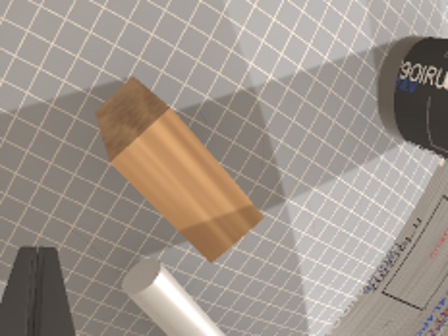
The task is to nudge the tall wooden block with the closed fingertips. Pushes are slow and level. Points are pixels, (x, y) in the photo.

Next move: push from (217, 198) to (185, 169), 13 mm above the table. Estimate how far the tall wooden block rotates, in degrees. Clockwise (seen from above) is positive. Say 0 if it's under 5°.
0
